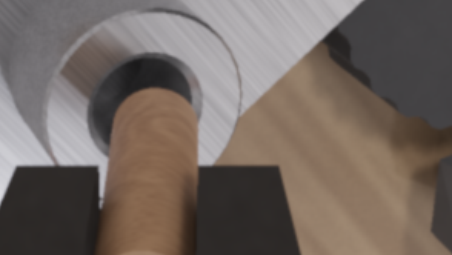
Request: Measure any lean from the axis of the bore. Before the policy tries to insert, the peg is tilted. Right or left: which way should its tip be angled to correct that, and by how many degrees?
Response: Left, 21 degrees
